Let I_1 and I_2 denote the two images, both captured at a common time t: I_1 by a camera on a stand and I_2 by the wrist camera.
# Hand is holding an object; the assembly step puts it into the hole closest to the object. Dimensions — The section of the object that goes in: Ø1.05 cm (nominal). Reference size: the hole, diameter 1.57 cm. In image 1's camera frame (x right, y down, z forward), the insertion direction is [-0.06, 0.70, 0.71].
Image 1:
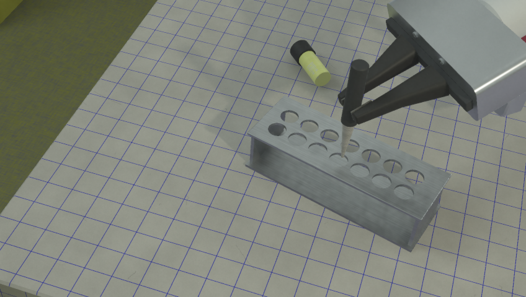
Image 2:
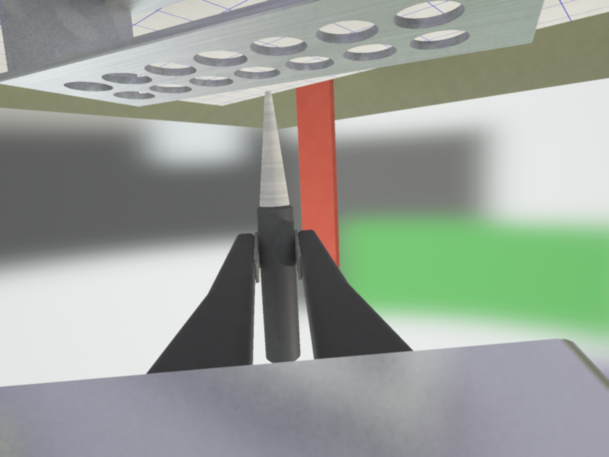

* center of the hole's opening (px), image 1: (338, 159)
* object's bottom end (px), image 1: (342, 156)
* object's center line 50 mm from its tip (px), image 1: (351, 111)
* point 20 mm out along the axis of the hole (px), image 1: (341, 142)
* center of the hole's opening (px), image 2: (257, 73)
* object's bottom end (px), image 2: (268, 91)
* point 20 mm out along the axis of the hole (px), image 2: (261, 133)
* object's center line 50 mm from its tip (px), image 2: (276, 236)
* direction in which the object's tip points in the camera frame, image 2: [-0.04, -0.99, -0.14]
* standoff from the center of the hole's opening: 6.1 mm
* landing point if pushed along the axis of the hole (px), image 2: (267, 72)
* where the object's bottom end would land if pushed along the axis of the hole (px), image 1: (341, 162)
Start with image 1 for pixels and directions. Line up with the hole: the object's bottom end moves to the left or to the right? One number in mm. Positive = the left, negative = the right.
2.5
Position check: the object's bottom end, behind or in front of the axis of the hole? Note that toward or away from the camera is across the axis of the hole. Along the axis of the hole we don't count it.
in front
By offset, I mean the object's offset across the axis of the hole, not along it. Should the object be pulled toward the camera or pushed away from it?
pushed
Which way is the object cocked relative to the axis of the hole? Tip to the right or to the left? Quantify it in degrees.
0 degrees
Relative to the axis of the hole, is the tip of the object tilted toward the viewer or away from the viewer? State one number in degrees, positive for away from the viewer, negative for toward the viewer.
0
